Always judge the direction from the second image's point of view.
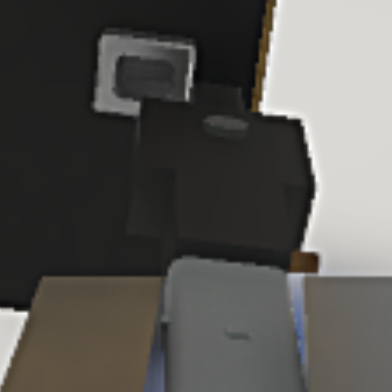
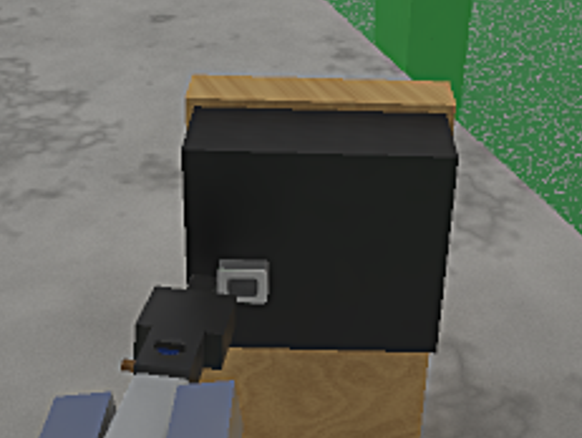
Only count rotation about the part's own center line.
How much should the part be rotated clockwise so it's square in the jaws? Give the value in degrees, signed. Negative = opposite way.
-11
